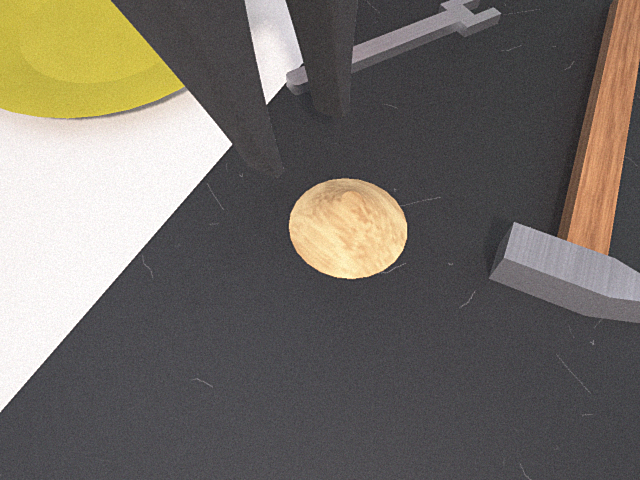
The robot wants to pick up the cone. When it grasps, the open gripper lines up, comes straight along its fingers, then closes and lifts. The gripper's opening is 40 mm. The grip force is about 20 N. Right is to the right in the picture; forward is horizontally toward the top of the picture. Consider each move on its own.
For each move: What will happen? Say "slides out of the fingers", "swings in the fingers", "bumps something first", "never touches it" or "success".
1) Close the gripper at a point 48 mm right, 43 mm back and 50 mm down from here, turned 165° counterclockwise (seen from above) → never touches it
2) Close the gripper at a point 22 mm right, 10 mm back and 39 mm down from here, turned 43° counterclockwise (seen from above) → slides out of the fingers
